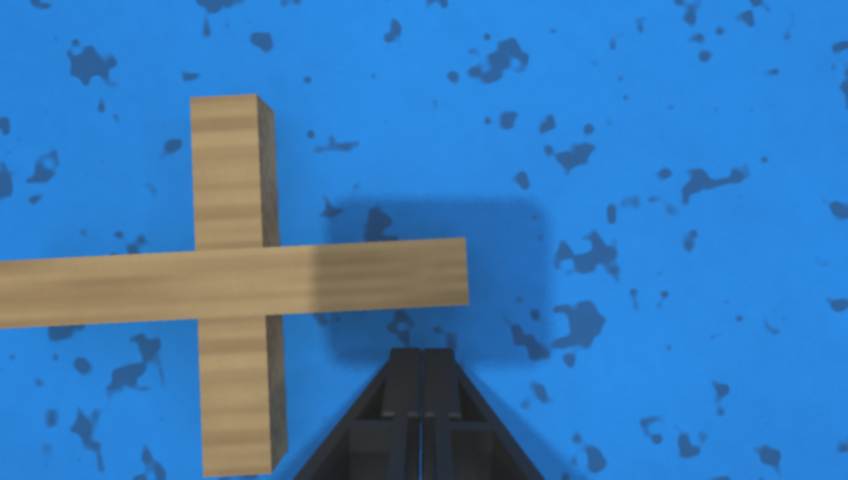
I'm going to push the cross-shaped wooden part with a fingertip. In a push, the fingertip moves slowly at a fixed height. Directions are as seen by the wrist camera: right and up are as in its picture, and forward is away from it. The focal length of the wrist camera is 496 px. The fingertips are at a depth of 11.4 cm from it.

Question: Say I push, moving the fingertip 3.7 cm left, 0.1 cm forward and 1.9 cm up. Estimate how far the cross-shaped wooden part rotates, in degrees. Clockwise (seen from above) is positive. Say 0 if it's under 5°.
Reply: 0
